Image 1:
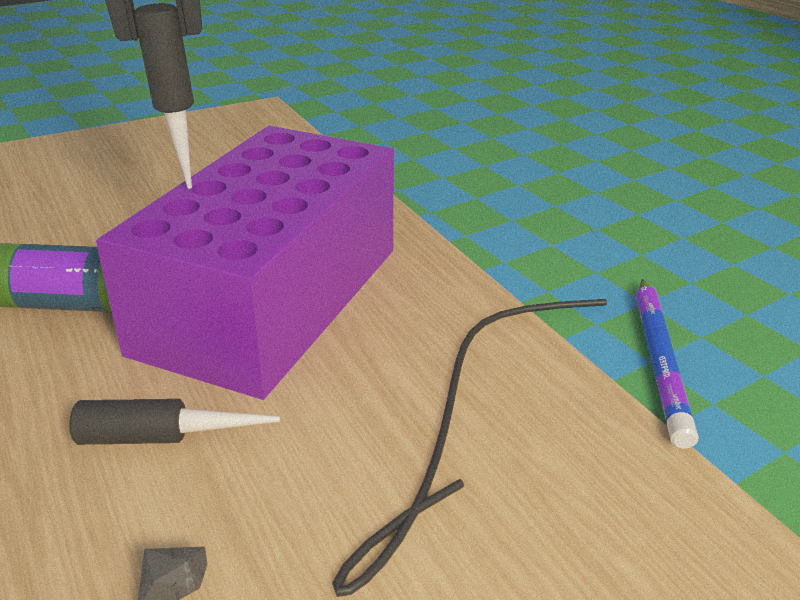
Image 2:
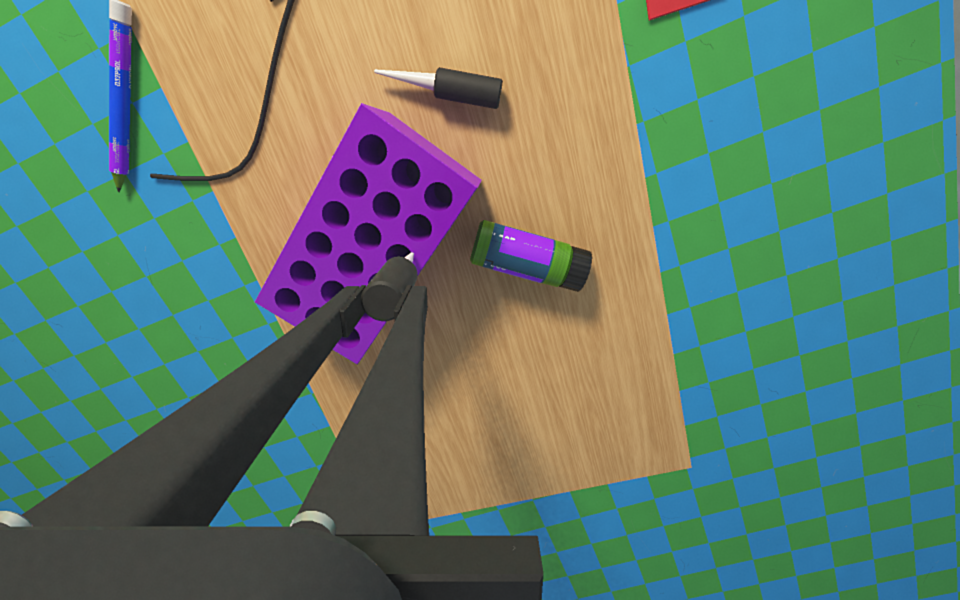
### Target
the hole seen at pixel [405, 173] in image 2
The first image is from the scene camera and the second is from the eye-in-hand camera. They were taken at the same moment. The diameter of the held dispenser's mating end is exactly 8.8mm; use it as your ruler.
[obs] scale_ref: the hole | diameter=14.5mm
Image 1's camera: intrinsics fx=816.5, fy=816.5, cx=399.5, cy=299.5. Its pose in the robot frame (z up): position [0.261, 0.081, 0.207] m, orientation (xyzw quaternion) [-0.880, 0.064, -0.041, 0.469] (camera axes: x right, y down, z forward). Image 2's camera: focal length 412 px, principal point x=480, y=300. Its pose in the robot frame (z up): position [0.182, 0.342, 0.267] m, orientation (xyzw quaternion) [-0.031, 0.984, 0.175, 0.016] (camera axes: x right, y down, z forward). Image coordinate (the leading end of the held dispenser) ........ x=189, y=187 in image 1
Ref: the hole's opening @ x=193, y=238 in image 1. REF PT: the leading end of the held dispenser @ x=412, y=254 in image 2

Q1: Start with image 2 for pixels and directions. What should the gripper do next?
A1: Tilt the held dispenser's rear end 2.4° left, pivoting on its leading end. Shift the held dispenser 40 mm up in the image. Then slide it straight in.
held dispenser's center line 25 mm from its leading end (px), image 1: x=178, y=130
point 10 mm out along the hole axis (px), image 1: x=189, y=215
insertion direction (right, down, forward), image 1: [-0.01, 0.83, 0.56]
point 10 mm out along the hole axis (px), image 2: x=401, y=174
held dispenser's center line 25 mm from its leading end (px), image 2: x=404, y=267
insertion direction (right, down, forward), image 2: [0.04, -0.34, 0.94]
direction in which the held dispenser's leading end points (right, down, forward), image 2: [0.00, -0.35, 0.94]
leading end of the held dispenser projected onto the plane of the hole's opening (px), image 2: x=413, y=253
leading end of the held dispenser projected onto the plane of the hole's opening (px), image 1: x=190, y=191
